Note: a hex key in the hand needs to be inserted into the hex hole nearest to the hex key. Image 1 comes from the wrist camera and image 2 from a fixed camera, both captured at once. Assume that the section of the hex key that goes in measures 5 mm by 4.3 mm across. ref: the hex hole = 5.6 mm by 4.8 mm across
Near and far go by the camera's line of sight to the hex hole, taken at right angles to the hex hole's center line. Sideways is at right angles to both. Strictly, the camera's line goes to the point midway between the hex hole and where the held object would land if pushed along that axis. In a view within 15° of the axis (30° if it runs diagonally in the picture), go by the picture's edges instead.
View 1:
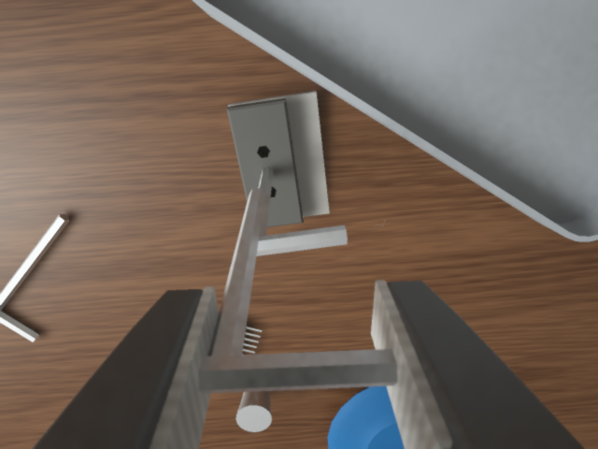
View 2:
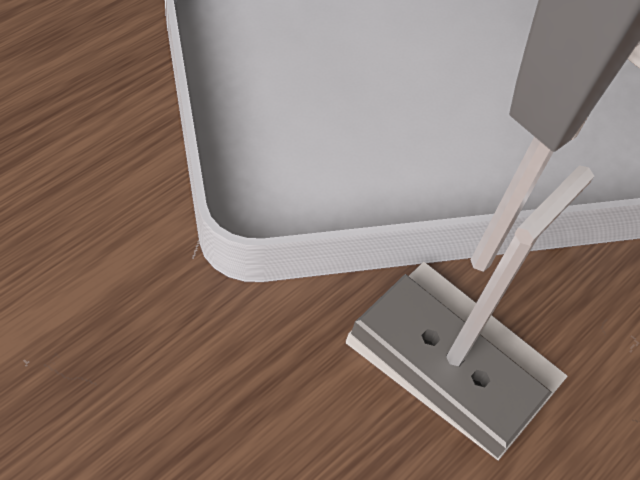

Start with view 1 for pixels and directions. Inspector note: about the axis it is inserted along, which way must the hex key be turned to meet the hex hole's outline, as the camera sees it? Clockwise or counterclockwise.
counterclockwise
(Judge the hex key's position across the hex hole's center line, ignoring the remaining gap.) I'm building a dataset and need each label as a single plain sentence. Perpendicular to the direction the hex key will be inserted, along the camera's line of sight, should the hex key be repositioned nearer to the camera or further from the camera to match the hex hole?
It should be repositioned nearer to the camera.
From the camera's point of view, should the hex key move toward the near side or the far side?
Toward the near side.
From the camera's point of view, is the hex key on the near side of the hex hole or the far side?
The far side.
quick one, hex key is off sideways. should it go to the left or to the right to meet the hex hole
to the left
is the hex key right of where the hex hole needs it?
yes
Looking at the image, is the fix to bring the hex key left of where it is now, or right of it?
The fix is to bring it left.
